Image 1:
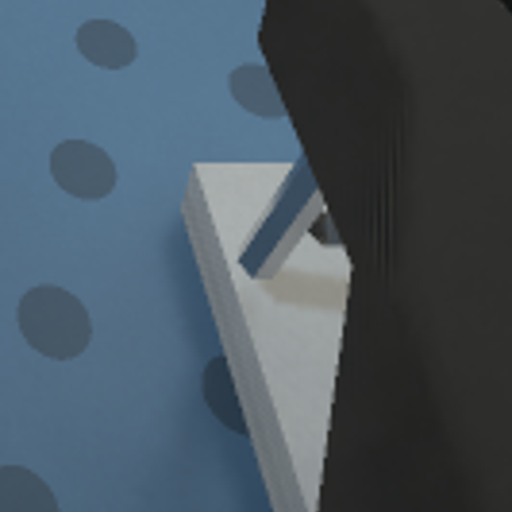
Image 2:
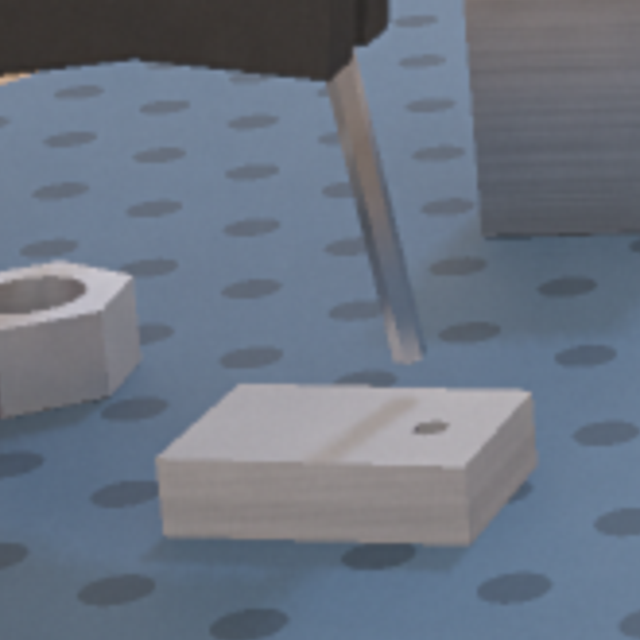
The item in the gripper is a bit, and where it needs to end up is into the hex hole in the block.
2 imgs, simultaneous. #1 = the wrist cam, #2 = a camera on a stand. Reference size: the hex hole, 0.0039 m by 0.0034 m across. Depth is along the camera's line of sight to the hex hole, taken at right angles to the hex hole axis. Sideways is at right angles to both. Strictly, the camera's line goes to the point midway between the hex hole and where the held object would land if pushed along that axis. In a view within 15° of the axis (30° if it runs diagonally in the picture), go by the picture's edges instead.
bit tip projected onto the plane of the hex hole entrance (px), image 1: [247, 284]
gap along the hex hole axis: 3.7 mm
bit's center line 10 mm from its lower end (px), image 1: [290, 212]
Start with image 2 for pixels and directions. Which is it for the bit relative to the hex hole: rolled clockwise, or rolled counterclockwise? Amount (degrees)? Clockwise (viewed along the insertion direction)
Can't tell exactly from this view: probably between 16.0° clockwise and 13.0° counterclockwise. I'd look again from closer, or from another side.
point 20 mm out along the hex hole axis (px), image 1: [379, 97]
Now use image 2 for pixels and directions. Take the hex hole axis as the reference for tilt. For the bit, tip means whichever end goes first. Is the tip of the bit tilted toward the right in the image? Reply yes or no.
yes
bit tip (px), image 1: [255, 262]
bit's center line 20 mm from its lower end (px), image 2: [366, 176]
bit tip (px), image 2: [410, 358]
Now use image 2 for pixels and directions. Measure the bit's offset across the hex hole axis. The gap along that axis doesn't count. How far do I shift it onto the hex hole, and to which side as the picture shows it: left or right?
1.4 mm to the right
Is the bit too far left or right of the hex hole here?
left
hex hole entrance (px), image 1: [326, 228]
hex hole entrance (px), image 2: [431, 428]
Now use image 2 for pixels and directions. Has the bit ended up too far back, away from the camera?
Yes
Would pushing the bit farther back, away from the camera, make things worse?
Yes
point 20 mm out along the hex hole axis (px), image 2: [415, 237]
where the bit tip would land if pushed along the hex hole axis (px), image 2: [413, 392]
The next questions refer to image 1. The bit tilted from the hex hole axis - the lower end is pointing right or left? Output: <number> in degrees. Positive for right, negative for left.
-6.8
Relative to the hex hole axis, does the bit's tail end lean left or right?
right
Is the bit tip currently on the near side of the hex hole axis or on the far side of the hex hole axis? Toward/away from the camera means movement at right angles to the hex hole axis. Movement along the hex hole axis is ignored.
near side
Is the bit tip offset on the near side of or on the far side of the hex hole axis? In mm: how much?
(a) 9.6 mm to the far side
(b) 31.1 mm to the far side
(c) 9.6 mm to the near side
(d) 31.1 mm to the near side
c
